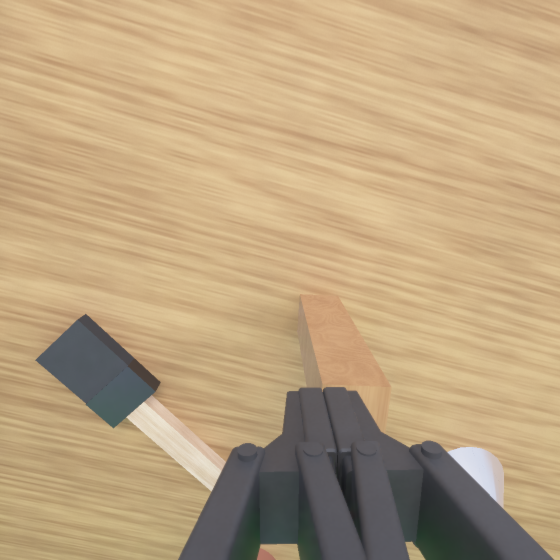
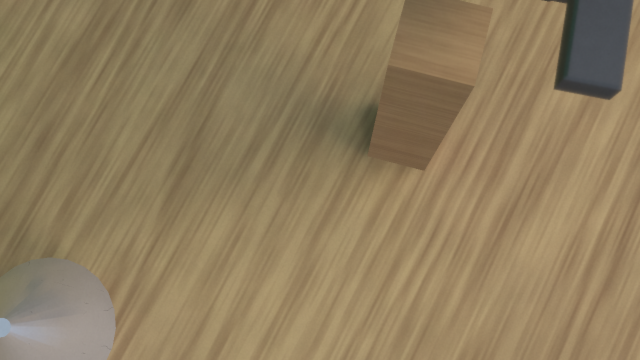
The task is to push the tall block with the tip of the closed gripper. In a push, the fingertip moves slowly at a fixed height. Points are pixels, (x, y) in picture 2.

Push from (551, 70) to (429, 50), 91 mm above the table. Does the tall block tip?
Yes.
